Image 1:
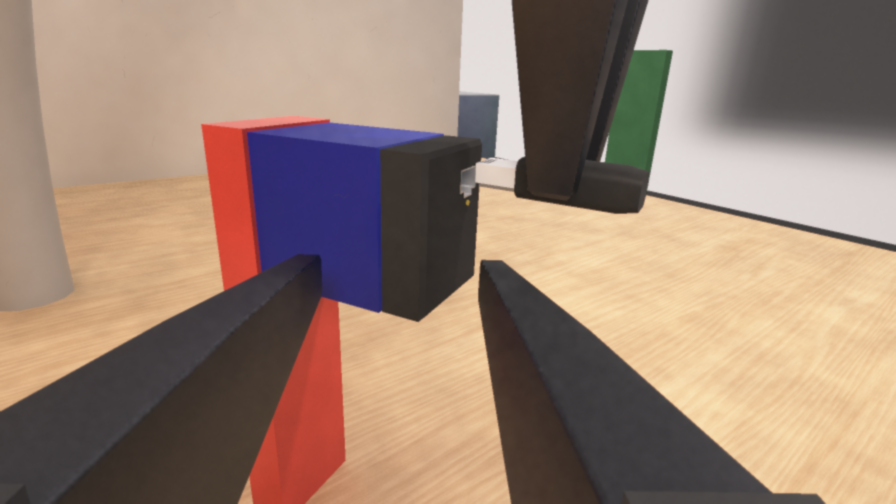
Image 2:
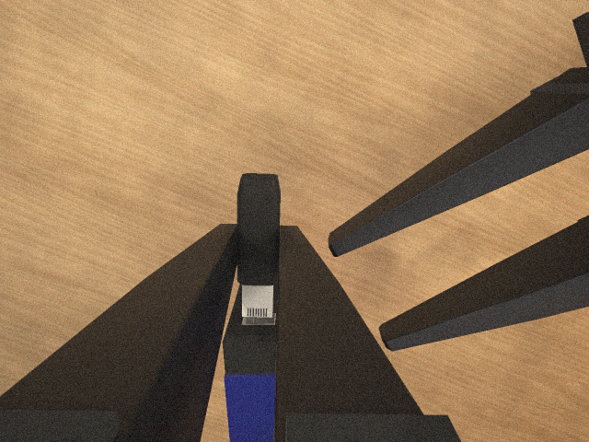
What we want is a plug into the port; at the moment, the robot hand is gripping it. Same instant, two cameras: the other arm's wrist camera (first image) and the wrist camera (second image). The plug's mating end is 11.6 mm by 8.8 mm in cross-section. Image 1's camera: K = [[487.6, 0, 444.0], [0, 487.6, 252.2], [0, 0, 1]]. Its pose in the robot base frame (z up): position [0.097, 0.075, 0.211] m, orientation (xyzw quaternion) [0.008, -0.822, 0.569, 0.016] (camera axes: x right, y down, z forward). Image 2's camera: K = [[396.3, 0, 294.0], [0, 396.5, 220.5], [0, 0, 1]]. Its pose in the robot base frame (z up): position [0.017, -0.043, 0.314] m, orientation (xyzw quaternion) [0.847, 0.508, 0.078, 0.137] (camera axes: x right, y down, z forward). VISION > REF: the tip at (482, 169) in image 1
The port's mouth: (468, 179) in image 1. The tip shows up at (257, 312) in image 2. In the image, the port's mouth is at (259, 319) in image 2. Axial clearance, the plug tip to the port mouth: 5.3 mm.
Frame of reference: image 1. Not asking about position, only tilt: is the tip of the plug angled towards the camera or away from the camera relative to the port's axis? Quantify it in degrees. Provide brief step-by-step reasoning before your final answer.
If it were straight, the plug would be seen about 69° from end-on
It's seen about 65° from end-on
Its tail end leans 69 - 65 = 4° towards the camera, so its tip points away from the camera
=> away, 4°

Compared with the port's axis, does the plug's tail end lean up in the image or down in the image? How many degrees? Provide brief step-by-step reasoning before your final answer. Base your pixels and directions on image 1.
Tip at (482, 169)
50 mm back along its center line: (630, 190)
If it were straight, that would be at (632, 188)
The difference has a component of 2.0 px down in the image
At about 3.32 px/mm, that's 2.0 / 3.32 = 0.6 mm
Its tail end leans asin(0.6 / 50) = 1° that way, so its tip points up in the image
=> down, 1°

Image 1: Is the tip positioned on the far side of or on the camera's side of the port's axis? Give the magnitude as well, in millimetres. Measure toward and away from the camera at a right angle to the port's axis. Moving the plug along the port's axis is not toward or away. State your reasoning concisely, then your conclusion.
Image 1: tip at (482, 169), port at (468, 179)
Image 2: tip at (257, 312), port at (259, 319)
Let g be the gap along the axis, d the offset away from image 1's camera, and s the offset downward in image 1
s ≈ -4.0 mm
In image 1 it looks 4.5 mm out along the axis: 0.92 g + 0.39 d = 4.5
In image 2 it looks -0.5 mm across the axis (right is positive): -0.94 d + 0.33 s = -0.5
Solving: g = 5.3 mm, d = -0.9 mm
=> camera's side, 0.9 mm

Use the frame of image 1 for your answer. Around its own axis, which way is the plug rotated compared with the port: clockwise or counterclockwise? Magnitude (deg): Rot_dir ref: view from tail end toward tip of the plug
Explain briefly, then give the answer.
Across its tip, its midline runs from (482, 181) to (483, 157)
Matched to the port, that would run from (481, 182) to (483, 157)
So it's rolled about 2° counterclockwise
=> counterclockwise, 2°
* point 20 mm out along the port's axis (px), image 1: (521, 186)
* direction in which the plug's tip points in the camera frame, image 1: [-0.86, -0.20, 0.46]
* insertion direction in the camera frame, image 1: [-0.89, -0.19, 0.41]
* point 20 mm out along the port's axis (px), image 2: (256, 273)
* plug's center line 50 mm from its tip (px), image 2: (259, 187)
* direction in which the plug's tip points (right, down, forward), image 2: [-0.04, 0.95, 0.31]
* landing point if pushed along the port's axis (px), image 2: (258, 324)
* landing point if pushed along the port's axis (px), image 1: (469, 167)

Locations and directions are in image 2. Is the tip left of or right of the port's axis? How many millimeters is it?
left, 0.5 mm
